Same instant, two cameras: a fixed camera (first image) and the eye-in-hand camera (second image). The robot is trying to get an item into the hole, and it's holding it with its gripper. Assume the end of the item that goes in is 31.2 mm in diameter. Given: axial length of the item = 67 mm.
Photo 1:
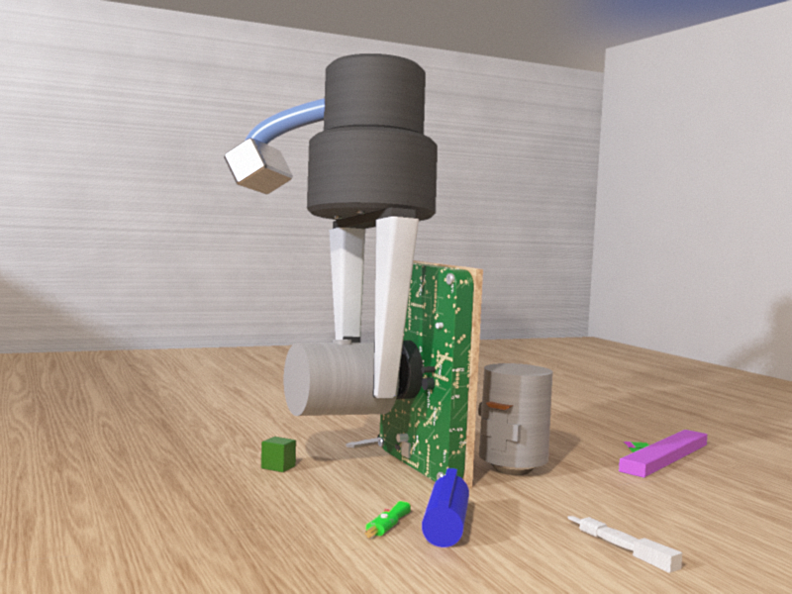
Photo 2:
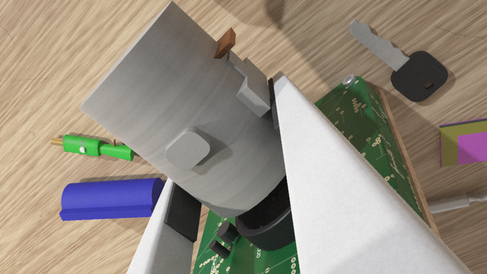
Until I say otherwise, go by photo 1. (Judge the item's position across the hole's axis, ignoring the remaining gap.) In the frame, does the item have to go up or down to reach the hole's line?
It has to go up in the frame.

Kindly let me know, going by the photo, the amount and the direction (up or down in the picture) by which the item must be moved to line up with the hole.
Up, 5.3 mm

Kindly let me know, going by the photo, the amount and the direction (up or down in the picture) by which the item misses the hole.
Down, 5.3 mm

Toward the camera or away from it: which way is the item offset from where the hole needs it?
Away

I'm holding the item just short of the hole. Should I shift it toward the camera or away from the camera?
I should shift it toward the camera.

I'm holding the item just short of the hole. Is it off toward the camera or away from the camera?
It's off away from the camera.

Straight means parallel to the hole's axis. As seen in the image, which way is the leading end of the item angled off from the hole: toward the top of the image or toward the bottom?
bottom
